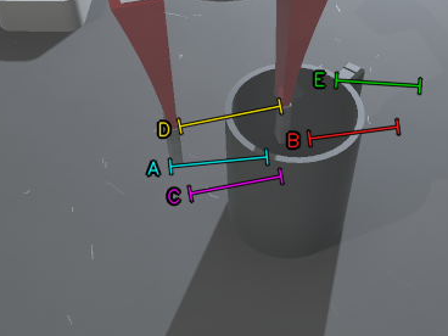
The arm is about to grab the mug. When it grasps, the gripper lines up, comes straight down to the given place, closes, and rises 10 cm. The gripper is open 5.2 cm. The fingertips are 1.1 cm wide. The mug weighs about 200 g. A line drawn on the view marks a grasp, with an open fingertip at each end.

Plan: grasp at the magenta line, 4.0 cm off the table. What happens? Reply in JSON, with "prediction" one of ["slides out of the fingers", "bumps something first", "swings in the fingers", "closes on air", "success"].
{"prediction": "success"}
